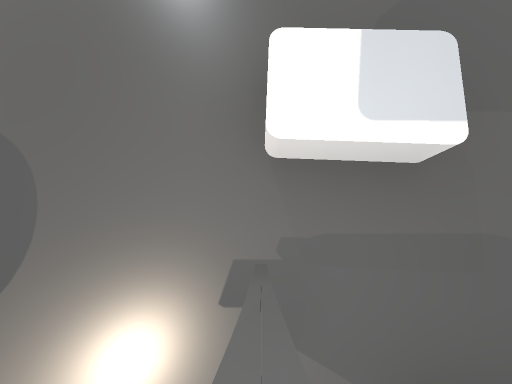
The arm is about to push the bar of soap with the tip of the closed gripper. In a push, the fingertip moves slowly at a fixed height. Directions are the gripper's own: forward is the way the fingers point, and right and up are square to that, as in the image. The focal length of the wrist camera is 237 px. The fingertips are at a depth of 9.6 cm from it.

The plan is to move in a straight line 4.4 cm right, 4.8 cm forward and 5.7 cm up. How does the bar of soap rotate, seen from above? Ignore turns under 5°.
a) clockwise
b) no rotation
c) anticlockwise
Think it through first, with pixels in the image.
The push goes from [260, 267] to [356, 99].
In the image, it goes mostly up.
The center of mass is at [353, 98]. Projected to the push's height, it's at [356, 94].
The push's line passes through the center of mass.
Pushing up, through the center of mass, slides it with almost no turn.
Answer: b

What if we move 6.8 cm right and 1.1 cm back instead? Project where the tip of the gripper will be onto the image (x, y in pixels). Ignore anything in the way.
[449, 291]

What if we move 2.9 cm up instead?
[260, 208]
